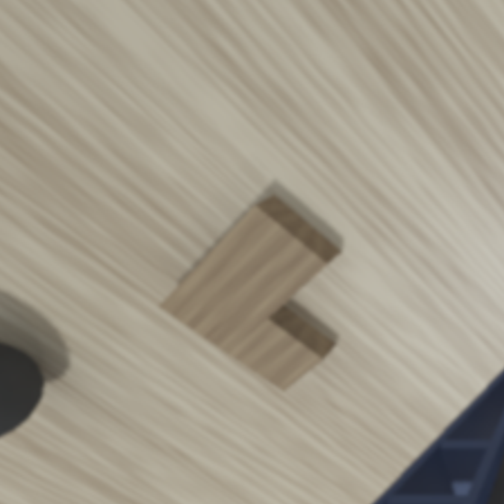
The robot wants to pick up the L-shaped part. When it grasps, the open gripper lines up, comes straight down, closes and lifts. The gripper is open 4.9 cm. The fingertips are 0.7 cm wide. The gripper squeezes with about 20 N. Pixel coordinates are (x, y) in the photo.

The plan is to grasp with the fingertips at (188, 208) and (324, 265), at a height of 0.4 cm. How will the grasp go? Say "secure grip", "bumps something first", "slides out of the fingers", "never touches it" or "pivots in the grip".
bumps something first
